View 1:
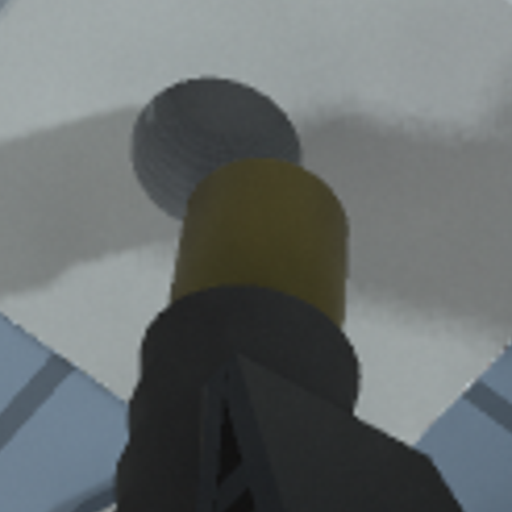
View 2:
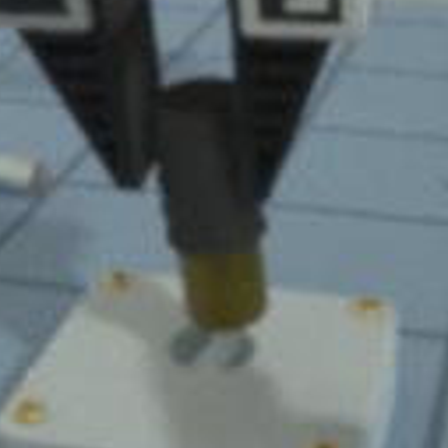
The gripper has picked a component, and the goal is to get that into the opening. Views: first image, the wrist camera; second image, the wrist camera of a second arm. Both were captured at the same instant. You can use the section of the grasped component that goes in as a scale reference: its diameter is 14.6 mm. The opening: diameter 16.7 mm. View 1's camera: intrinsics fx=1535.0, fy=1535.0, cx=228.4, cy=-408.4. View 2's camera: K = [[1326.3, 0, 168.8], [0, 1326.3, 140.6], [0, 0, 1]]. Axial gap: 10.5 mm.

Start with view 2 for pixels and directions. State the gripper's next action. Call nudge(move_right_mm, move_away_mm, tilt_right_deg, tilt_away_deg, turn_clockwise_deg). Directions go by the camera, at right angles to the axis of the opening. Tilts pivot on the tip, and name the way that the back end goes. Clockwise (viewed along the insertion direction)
nudge(-3.0, 5.2, 7, 4, 0)
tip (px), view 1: [266, 220]
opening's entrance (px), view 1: [215, 155]
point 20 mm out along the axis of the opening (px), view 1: [183, 295]
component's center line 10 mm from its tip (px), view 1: [256, 309]
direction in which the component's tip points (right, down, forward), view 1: [0.11, -0.36, 0.93]
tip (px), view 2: [228, 310]
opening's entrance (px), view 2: [211, 346]
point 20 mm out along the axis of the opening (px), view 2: [210, 247]
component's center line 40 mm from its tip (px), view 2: [197, 102]
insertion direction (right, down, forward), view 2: [0.02, 0.93, 0.37]
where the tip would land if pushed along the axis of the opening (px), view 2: [228, 362]
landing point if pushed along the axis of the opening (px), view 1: [277, 151]

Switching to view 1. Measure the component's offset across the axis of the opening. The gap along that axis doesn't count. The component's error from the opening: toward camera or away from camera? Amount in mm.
Toward camera, 2 mm.

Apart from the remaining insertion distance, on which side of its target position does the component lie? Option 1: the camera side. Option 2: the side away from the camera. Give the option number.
1

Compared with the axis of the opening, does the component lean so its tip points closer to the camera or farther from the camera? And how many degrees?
closer, 7.4°

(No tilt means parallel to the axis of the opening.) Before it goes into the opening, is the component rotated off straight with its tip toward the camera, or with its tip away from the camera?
It's rotated with its tip toward the camera.
